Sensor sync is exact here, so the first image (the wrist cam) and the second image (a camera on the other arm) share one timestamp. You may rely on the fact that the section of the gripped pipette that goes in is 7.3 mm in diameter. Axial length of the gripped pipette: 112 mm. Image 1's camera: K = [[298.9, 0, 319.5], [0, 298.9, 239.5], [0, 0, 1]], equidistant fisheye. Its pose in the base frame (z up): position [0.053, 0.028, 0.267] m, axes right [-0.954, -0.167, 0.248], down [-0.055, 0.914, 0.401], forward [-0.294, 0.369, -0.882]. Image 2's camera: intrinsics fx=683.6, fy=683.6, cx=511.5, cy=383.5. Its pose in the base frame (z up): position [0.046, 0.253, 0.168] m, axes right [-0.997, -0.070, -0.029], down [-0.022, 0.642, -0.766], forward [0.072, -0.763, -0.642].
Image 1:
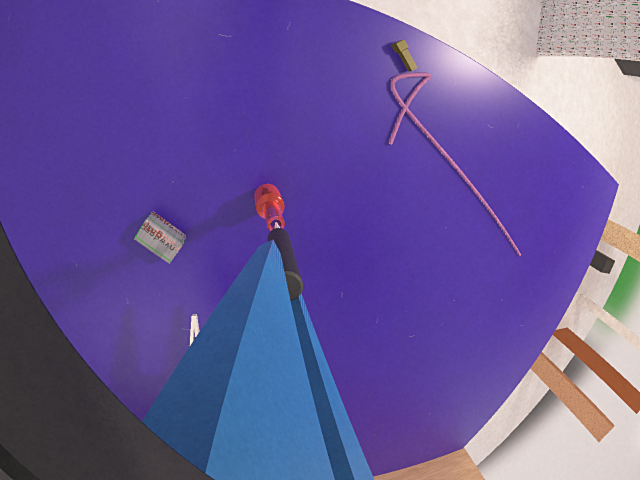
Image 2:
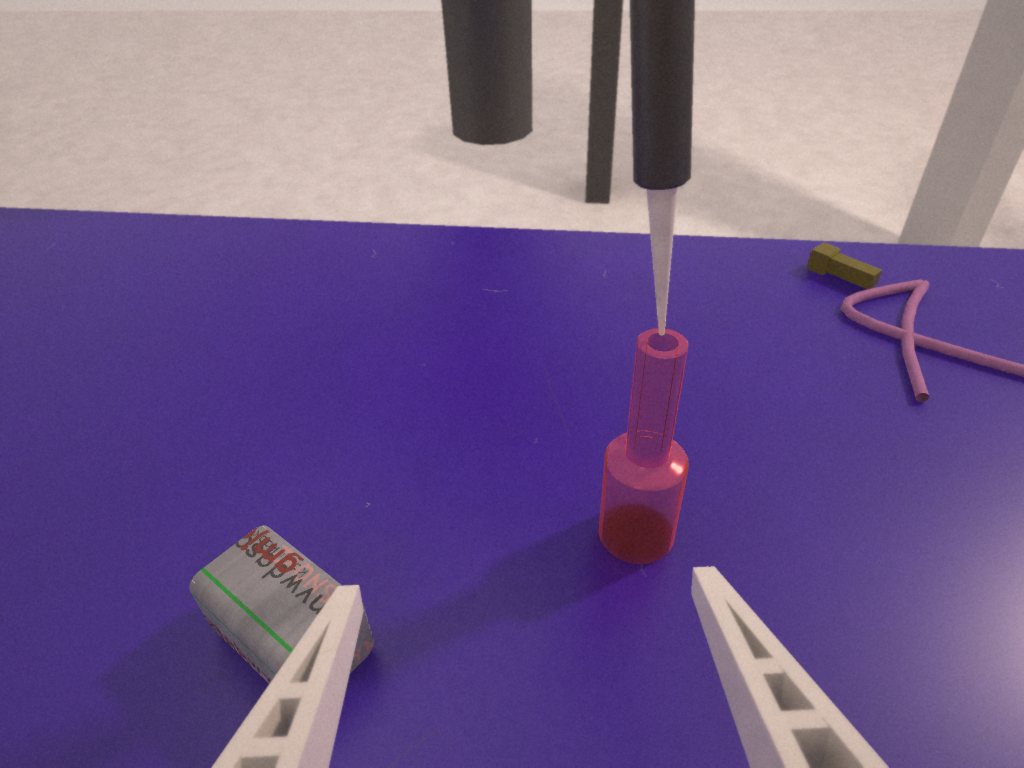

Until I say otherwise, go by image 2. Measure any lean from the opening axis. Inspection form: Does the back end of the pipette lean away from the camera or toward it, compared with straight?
The back end leans 6.1° away from the camera.
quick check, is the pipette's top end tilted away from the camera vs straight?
yes
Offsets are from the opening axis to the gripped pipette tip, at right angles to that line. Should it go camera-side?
Yes.
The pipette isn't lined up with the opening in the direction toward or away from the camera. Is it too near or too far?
Too far
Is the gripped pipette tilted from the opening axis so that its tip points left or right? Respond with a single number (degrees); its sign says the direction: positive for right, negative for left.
6.7
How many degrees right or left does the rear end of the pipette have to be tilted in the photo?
6.7° right.
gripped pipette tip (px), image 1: (276, 223)
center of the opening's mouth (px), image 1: (276, 224)
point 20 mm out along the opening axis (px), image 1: (279, 235)
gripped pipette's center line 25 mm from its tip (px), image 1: (277, 231)
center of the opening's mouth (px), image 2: (662, 342)
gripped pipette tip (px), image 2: (661, 334)
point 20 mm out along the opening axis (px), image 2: (671, 276)
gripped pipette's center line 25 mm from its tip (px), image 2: (661, 244)
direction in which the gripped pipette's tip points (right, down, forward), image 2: [0.12, 0.84, 0.53]
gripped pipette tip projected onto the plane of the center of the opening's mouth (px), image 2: (661, 338)
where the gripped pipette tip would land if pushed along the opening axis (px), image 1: (276, 222)
